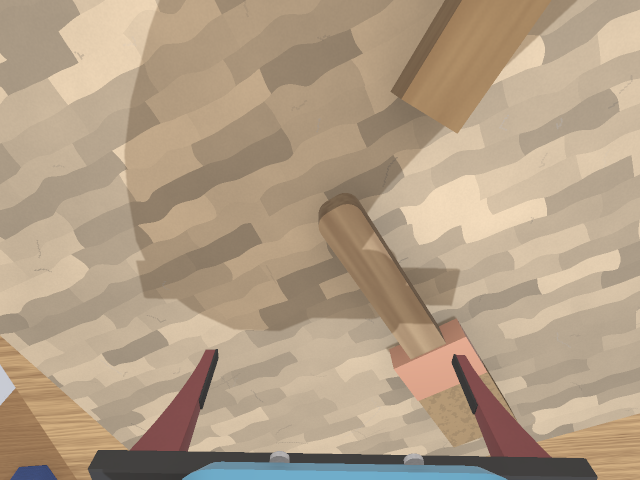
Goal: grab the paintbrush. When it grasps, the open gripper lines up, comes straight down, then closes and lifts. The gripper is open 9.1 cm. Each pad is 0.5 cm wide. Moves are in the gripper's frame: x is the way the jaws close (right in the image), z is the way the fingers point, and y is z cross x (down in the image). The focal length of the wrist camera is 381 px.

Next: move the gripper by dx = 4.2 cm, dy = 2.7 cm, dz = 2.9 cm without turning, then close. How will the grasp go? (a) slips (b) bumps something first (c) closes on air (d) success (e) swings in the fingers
d
